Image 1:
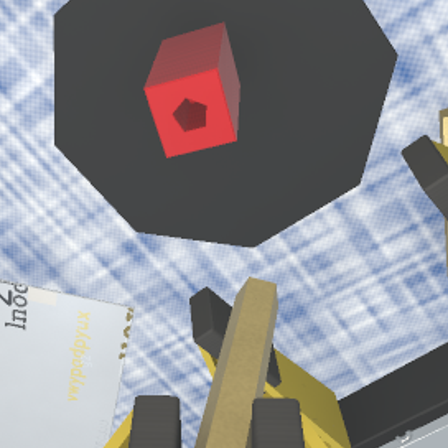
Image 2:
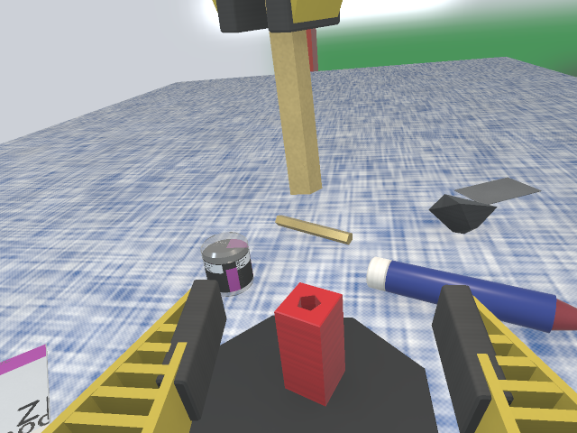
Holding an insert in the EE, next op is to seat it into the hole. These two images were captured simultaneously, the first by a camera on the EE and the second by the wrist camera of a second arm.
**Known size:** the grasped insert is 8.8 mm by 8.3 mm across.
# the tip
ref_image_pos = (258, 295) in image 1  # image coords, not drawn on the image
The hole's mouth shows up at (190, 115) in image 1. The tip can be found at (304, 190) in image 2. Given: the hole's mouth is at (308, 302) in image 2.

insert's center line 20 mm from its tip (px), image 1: (245, 355)
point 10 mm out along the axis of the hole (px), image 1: (187, 131)
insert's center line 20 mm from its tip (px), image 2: (295, 113)
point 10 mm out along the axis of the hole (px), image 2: (307, 281)
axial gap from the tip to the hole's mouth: 5.71 cm
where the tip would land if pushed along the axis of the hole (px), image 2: (317, 347)
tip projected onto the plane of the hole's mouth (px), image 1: (258, 168)

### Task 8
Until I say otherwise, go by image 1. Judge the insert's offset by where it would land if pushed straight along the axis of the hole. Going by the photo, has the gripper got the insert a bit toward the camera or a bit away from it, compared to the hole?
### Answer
A bit away from the camera, 13.7 mm.

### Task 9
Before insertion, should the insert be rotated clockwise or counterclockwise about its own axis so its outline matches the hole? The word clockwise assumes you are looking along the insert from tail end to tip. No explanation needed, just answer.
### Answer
clockwise

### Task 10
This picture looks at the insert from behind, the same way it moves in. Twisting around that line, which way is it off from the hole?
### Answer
Counterclockwise.

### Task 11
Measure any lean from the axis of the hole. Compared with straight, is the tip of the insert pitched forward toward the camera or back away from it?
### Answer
The tip is pitched back away from the camera.

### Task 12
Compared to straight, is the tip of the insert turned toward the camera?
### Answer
No

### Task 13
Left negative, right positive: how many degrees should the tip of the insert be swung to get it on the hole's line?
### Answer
-7°
